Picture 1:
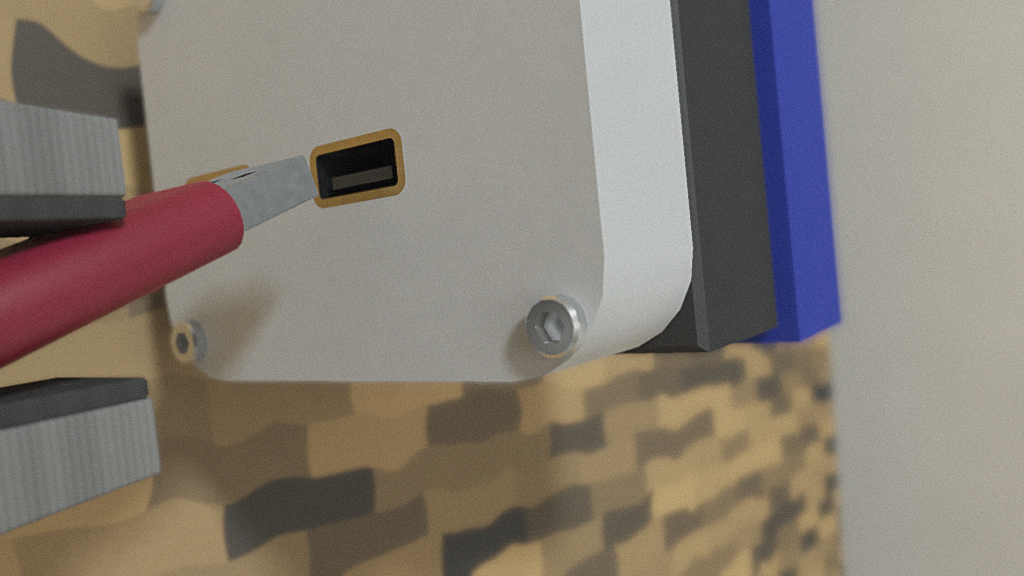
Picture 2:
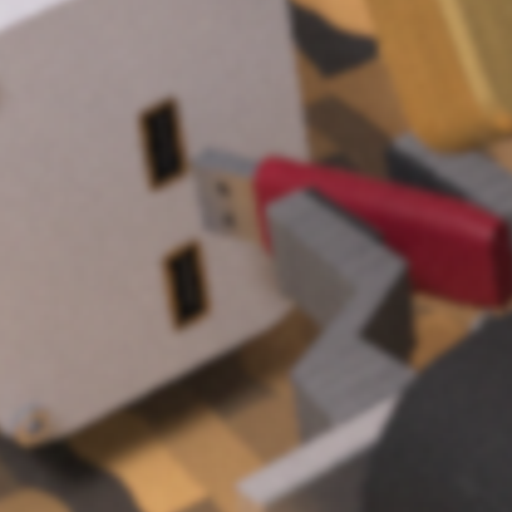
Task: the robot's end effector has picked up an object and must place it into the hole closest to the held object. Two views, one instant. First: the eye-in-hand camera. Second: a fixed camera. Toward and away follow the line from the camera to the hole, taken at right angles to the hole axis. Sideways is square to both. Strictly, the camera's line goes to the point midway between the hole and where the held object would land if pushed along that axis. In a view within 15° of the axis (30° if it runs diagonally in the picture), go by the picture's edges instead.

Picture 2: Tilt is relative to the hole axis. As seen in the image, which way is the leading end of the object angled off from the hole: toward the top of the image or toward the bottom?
bottom
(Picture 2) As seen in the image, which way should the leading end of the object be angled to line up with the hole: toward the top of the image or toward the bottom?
top
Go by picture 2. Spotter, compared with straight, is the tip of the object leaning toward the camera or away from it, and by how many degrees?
Toward the camera, 10°
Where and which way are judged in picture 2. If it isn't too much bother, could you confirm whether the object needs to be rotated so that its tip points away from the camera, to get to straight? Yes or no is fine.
Yes
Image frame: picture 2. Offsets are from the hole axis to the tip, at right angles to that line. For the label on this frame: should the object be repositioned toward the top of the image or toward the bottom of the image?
Top
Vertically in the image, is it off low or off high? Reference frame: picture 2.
Low
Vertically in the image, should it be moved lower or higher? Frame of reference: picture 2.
Higher
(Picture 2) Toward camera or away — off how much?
4 mm away from the camera.
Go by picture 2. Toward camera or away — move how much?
4 mm toward the camera.
